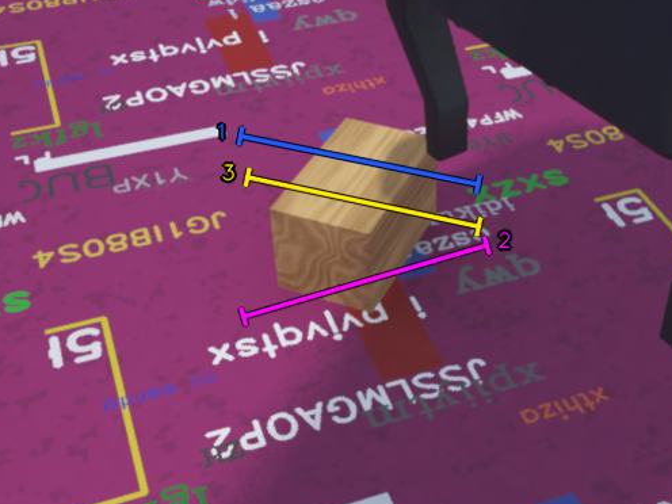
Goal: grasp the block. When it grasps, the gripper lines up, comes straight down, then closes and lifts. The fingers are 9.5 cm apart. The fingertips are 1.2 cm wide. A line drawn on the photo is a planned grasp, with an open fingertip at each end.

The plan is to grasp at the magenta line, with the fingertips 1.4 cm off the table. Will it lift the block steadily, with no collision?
No.
